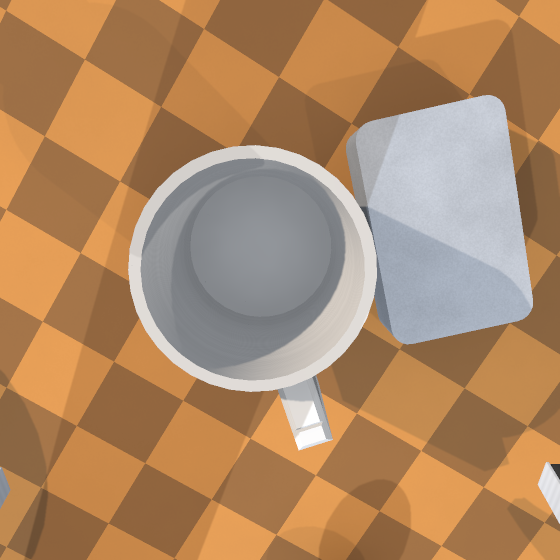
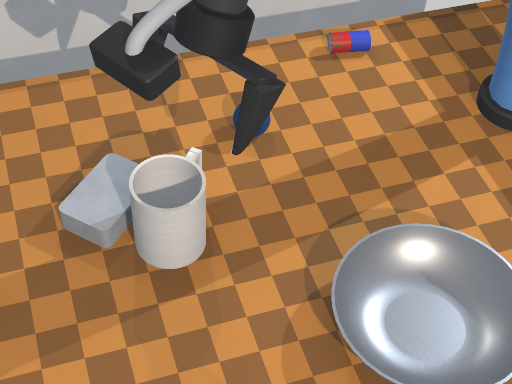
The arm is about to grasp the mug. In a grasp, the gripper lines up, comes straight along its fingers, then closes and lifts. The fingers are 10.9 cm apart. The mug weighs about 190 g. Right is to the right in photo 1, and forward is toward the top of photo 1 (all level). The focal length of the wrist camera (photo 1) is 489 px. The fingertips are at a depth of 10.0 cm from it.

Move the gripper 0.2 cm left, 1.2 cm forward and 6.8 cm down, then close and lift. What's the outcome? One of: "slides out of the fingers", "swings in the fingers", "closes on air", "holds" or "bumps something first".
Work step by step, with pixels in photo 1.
Open fingertips: [104, 333] and [429, 330]
Their height above the table: 6.7 cm
Way in: clear.
The fingers overlap it by 2.3 cm from their tips.
Width at the pads: 5.5 cm
Once gripped, the pads press on it head-on.
Weight: about 190 g
Center of mass: [263, 270]
The pads can hold that.
Answer: holds
